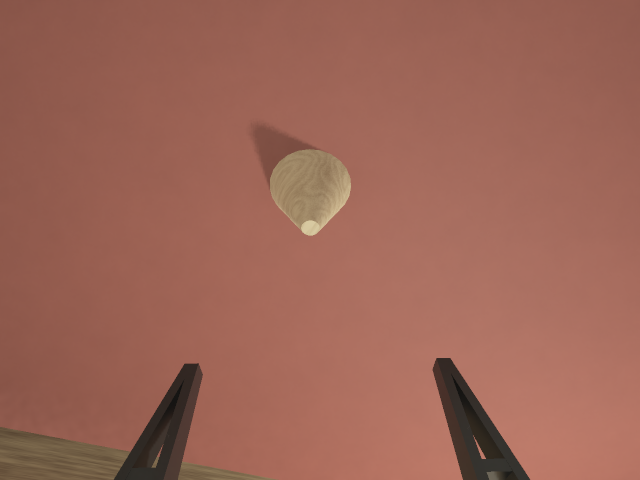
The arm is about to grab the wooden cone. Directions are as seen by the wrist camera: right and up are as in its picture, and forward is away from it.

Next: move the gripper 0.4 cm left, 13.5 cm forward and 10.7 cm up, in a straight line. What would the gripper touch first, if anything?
The table

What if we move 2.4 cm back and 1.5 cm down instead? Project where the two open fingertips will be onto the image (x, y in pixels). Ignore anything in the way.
(164, 476) and (468, 468)

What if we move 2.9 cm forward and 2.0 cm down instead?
(226, 394) and (409, 389)

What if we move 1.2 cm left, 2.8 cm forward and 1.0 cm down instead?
(195, 368) and (378, 364)
